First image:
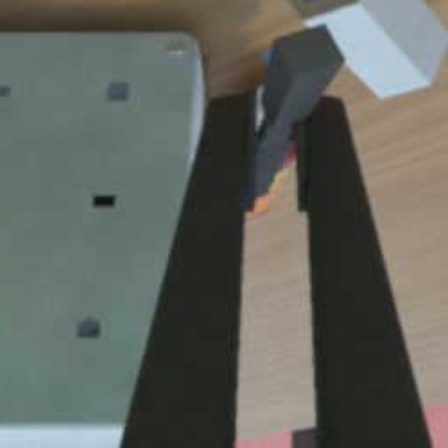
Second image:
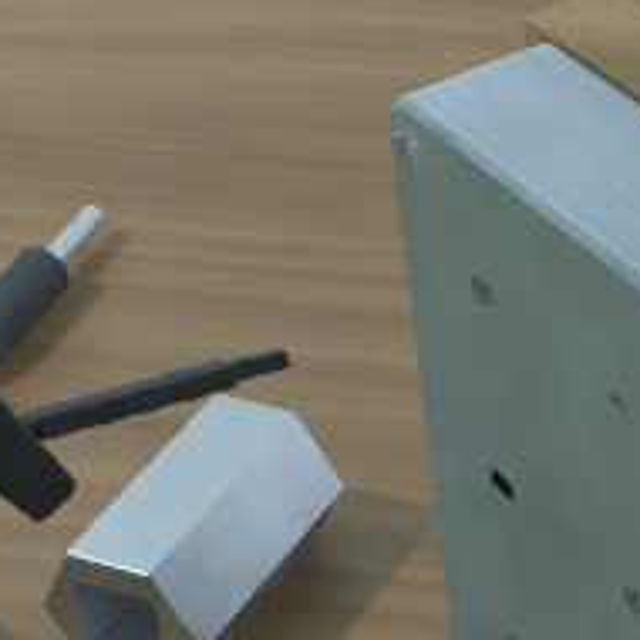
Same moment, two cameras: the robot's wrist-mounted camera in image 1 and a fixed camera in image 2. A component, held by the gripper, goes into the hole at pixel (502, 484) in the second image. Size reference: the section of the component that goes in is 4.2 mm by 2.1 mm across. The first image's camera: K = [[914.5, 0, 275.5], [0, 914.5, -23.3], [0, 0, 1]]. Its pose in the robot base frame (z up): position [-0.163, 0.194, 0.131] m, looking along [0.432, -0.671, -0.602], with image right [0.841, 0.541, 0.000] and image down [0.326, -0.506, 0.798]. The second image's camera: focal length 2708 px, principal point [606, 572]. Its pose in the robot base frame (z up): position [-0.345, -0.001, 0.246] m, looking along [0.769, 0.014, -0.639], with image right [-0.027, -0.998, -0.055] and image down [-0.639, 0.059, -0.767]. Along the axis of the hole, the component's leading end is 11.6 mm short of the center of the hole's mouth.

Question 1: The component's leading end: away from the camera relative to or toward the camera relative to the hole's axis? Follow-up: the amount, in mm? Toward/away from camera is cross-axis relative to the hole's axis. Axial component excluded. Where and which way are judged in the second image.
Away, 19 mm
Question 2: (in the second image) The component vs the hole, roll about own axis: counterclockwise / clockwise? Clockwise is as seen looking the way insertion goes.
Counterclockwise
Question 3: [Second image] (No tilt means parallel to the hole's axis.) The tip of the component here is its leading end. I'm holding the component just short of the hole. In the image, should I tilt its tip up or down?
Up
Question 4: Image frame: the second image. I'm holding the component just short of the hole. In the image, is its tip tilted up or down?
Down
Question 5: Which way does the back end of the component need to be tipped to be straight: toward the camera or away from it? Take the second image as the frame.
The back end needs to be tipped toward the camera.
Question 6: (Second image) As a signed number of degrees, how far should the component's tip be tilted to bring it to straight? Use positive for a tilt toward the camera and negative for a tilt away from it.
-9°
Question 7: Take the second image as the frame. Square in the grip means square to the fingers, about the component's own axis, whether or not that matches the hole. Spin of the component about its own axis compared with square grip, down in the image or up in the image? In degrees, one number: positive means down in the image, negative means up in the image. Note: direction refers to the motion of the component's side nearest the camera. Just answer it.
-26
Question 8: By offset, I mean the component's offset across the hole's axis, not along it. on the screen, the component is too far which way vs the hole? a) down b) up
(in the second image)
b
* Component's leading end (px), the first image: [240, 209]
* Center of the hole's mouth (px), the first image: [104, 201]
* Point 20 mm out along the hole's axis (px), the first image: [89, 160]
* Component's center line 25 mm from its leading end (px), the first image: [263, 156]
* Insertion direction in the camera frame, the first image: [0.00, 0.60, 0.80]
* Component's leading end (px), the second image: [285, 357]
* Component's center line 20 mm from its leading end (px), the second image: [126, 400]
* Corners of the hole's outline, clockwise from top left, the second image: [490, 466], [512, 485], [513, 502], [492, 483]
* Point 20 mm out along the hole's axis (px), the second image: [356, 550]
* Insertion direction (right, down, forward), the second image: [0.83, -0.39, 0.40]
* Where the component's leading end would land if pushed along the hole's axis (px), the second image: [367, 323]
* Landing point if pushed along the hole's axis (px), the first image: [242, 231]
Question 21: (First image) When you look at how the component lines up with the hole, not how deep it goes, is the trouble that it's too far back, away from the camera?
No
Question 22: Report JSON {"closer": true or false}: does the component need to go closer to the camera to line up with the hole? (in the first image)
{"closer": false}
